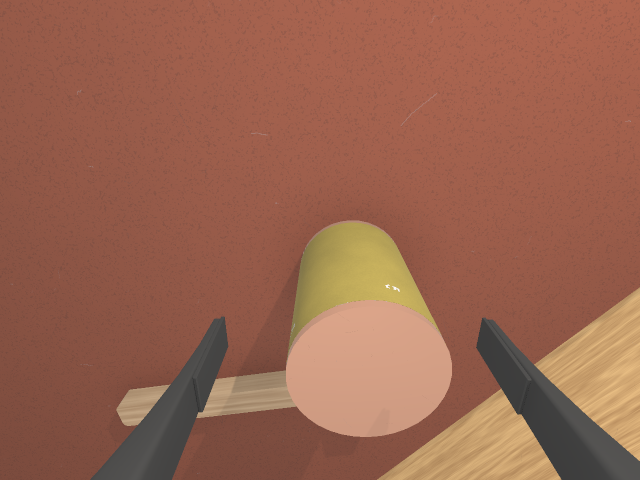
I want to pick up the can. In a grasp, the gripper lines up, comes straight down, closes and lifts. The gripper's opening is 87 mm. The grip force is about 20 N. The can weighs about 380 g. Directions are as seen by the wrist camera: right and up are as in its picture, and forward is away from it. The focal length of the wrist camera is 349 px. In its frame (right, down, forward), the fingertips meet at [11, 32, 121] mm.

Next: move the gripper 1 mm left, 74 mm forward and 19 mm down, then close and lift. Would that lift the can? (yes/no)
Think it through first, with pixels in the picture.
Open fingertips: [259, 331] and [415, 331]
Their height above the table: 70 mm
Way in: a finger hits the can at [436, 395].
Answer: no

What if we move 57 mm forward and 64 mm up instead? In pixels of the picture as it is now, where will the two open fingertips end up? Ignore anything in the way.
[256, 176] and [427, 176]

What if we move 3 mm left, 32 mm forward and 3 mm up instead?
[239, 305] and [439, 306]
